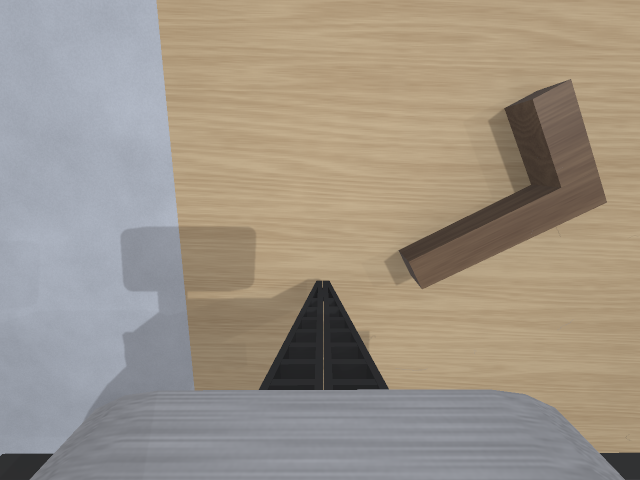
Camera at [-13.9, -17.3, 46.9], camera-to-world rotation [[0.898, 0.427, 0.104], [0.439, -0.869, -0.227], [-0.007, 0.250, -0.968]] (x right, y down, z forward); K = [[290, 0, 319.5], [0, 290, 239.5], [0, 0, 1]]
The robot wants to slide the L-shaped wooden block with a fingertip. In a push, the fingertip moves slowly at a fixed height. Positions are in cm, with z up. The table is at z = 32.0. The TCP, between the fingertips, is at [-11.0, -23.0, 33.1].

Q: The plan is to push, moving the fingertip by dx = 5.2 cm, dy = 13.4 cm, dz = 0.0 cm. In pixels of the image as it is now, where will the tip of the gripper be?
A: [570, 84]

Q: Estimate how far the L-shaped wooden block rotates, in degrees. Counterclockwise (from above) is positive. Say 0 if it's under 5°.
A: -24
